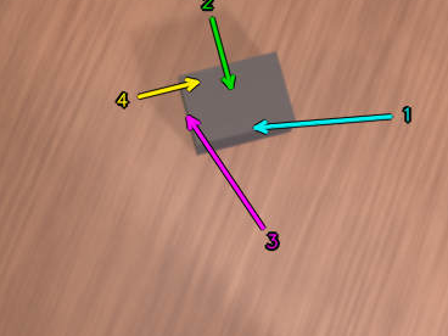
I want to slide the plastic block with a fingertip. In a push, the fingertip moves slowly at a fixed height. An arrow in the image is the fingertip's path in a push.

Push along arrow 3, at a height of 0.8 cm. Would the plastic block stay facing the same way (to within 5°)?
No

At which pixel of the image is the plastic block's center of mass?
(235, 104)

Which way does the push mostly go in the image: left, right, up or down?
up
